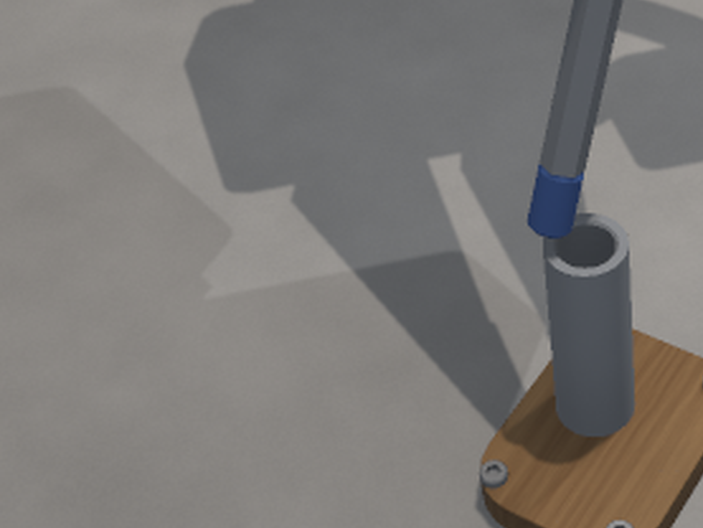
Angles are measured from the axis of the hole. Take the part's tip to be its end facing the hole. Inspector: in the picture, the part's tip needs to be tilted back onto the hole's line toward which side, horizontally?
Right
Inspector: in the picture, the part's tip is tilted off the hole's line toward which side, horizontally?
Left
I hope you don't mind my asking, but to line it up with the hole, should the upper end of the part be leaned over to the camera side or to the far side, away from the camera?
Camera side
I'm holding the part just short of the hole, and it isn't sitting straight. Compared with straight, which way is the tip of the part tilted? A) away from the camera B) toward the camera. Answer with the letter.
B
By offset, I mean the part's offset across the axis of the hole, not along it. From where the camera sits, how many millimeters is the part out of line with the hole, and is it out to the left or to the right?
7.1 mm, to the left
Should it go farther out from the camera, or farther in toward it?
Farther in toward the camera, 1.4 mm.
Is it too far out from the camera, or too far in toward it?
Too far out from the camera, 1.4 mm.
